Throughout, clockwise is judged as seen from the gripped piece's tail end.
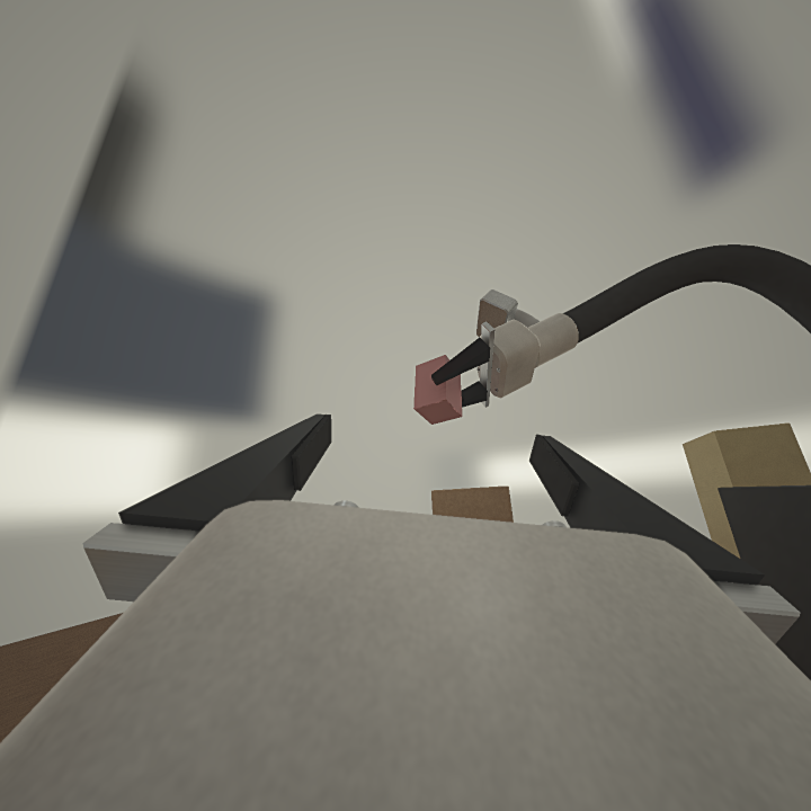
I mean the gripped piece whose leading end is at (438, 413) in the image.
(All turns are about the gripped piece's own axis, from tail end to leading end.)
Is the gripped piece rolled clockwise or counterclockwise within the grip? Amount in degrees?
23° clockwise
